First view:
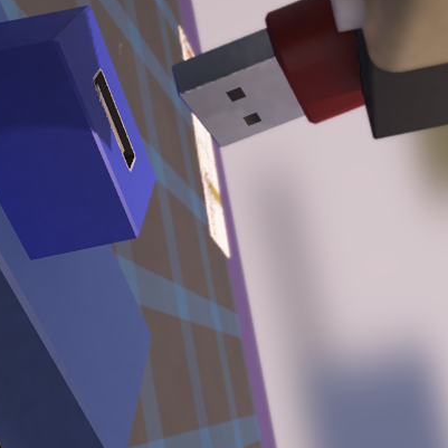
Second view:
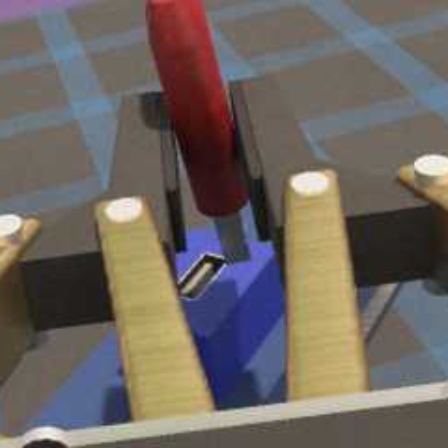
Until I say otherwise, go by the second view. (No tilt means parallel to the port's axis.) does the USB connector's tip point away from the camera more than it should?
yes

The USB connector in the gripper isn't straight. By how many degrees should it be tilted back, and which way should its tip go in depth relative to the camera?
8°, tip toward the camera

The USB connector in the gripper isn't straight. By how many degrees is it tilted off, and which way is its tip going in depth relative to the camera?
8°, tip away from the camera

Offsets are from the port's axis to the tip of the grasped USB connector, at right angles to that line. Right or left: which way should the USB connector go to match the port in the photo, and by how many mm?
Left, 7.0 mm

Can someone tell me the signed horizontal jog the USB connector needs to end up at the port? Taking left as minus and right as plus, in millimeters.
-7.0 mm

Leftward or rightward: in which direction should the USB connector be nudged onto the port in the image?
Leftward

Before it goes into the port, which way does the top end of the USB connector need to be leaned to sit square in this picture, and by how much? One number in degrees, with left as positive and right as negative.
-5°

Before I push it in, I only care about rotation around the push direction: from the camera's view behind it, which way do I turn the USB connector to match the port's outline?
Clockwise

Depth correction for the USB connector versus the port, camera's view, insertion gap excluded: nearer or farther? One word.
farther
